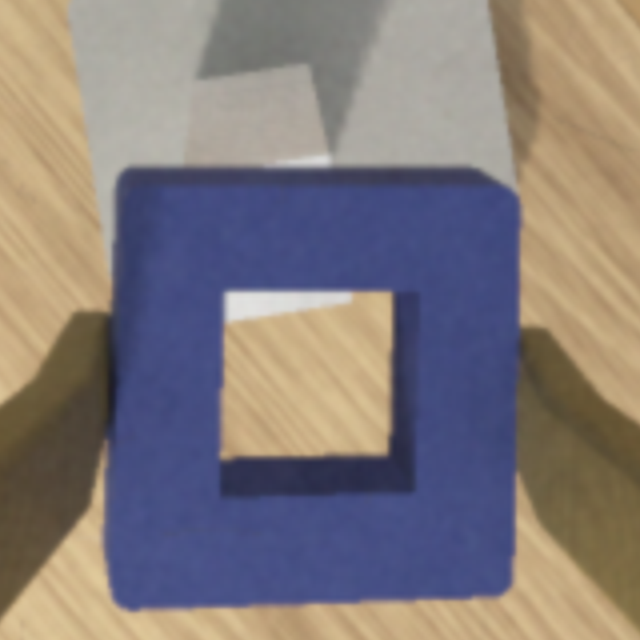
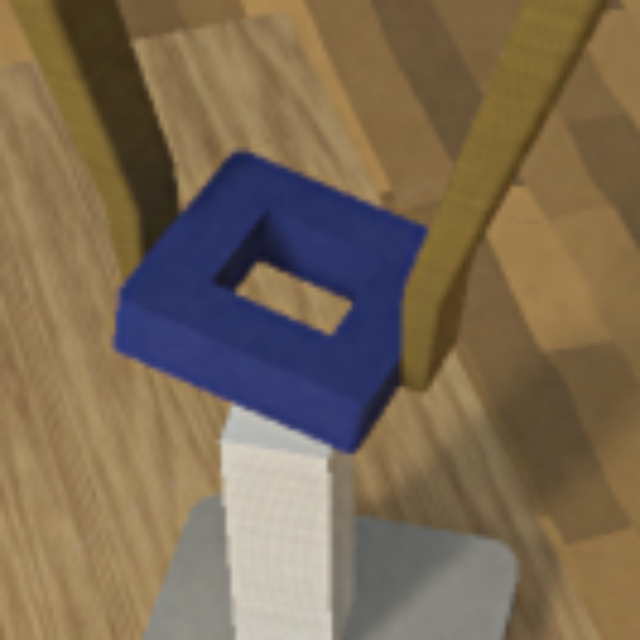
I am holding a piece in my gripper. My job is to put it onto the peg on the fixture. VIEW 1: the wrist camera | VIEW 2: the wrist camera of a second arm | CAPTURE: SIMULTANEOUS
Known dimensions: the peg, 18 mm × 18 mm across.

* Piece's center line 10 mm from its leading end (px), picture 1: [319, 390]
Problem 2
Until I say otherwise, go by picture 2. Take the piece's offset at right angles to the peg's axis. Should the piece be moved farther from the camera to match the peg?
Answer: Yes
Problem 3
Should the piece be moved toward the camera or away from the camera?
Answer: away from the camera
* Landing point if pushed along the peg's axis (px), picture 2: [292, 436]
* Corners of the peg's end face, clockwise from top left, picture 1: [181, 177], [329, 154], [352, 301], [204, 325]
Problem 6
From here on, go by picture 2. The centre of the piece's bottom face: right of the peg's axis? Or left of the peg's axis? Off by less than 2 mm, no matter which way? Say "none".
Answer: none
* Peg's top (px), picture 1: [266, 239]
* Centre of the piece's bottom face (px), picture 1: [300, 360]
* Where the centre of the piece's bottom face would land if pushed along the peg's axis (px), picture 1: [292, 281]
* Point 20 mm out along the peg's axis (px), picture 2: [284, 322]
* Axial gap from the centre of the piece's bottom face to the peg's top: 25.5 mm
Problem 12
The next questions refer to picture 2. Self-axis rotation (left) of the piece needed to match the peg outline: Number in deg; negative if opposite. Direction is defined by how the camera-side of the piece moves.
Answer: -11
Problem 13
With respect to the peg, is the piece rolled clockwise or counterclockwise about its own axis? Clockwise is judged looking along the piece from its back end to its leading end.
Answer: Clockwise
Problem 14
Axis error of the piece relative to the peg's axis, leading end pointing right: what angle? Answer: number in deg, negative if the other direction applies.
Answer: -9
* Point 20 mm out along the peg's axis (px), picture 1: [270, 294]
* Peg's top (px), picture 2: [287, 410]
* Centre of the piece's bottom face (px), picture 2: [288, 323]
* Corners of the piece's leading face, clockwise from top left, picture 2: [228, 199], [457, 298], [354, 459], [108, 349]
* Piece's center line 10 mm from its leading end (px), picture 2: [297, 275]
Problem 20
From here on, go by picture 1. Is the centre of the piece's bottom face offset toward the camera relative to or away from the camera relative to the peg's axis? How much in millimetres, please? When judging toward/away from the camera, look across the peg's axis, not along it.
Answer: 5.3 mm away
